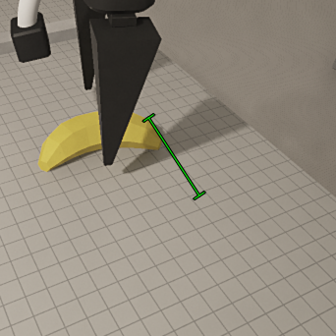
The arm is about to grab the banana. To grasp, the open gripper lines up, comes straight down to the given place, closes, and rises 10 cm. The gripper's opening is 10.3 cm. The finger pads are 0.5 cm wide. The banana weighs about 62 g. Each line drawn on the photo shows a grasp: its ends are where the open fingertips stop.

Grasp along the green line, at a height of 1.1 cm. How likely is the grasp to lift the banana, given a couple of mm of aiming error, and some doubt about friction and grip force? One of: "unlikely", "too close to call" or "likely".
unlikely
